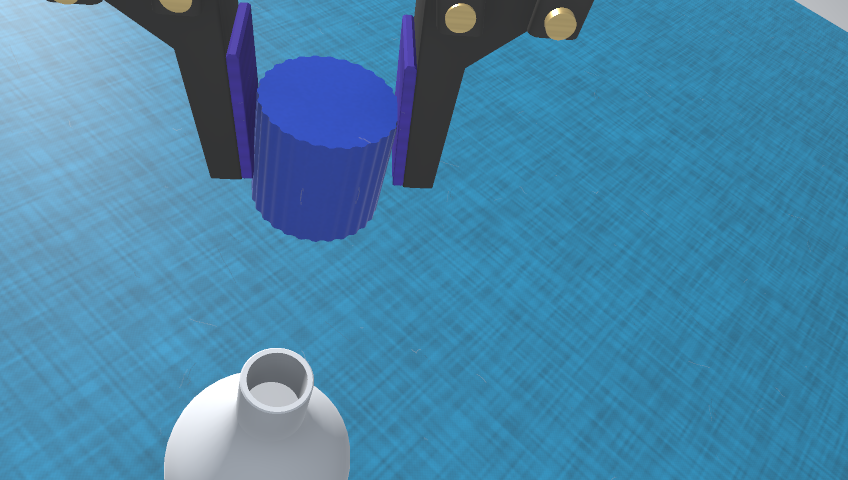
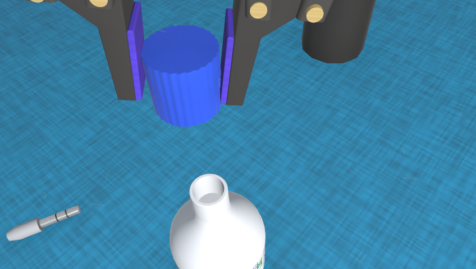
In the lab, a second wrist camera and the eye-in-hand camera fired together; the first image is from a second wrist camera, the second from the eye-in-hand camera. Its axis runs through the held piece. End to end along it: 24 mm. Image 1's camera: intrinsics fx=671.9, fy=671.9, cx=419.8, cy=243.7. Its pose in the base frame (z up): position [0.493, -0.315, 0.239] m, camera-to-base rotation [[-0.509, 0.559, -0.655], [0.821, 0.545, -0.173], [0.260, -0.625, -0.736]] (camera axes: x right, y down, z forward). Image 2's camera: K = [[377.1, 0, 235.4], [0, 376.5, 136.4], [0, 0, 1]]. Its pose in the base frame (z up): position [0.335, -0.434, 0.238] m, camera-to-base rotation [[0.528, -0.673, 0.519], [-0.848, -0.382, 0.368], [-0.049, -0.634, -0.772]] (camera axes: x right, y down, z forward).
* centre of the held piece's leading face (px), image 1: (315,193)
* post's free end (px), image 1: (277,379)
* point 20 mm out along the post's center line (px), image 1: (285,341)
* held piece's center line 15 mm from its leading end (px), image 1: (324,139)
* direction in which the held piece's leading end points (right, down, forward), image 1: [-0.23, 0.63, 0.74]
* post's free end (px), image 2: (208,189)
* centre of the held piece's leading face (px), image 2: (188,101)
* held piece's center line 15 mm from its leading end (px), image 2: (183,70)
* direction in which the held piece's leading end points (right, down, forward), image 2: [0.01, 0.63, 0.77]
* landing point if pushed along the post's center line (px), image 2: (208,197)
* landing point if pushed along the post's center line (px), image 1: (279,363)
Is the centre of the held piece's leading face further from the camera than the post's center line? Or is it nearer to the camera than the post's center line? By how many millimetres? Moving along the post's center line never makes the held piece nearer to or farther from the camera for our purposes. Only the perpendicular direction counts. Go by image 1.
5 mm further
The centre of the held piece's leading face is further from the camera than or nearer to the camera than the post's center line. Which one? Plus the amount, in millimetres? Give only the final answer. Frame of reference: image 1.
5 mm further
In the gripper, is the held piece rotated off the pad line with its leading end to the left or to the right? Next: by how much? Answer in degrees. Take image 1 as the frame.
7 degrees left
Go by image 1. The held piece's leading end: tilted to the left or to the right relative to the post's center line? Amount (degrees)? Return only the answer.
2 degrees right
